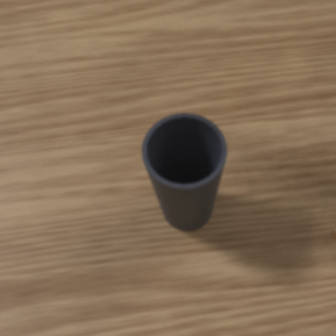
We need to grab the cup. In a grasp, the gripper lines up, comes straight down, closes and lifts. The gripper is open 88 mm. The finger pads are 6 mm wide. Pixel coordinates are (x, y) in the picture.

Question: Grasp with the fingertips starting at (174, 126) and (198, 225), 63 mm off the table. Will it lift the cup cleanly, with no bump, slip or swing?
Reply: Yes.
